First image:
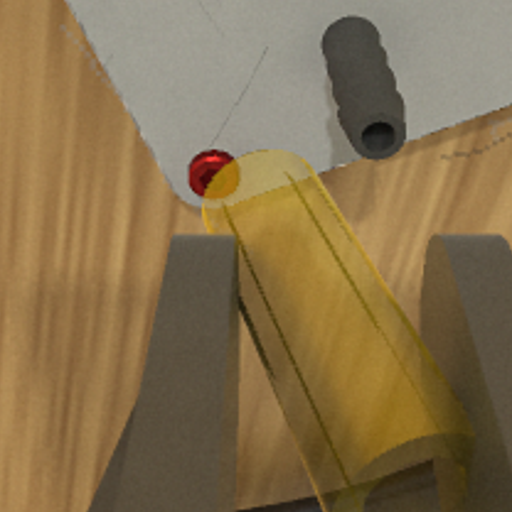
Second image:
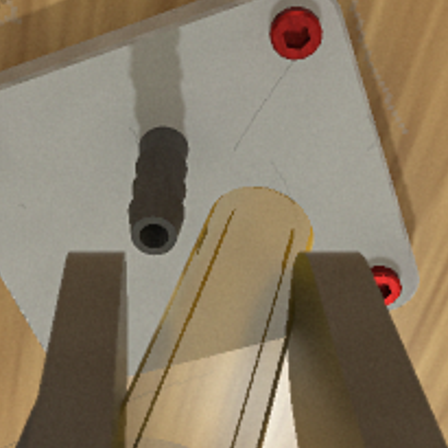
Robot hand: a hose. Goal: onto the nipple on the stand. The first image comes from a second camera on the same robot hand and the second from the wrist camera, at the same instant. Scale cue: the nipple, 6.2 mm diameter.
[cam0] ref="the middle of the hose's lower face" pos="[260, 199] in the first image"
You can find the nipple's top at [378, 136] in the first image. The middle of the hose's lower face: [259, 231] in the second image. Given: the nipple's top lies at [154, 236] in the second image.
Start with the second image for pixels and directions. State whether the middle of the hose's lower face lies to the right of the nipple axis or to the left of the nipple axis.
right
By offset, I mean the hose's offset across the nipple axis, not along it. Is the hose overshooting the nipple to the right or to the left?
right
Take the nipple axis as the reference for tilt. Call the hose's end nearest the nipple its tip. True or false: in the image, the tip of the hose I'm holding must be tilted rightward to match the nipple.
False
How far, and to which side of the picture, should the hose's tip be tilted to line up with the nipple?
14° to the left
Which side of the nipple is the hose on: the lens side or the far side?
the lens side
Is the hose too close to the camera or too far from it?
Too close
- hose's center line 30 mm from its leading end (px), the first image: [403, 475]
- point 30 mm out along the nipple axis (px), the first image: [455, 395]
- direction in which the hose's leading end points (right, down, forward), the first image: [-0.29, -0.50, 0.81]
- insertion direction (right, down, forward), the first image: [-0.06, -0.53, 0.84]
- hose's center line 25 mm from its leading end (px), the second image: [193, 421]
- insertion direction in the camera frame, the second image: [0.06, -0.51, 0.86]
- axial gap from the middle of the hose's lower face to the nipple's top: 3.8 mm
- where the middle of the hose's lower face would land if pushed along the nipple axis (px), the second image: [258, 210]
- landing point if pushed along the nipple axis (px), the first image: [258, 175]
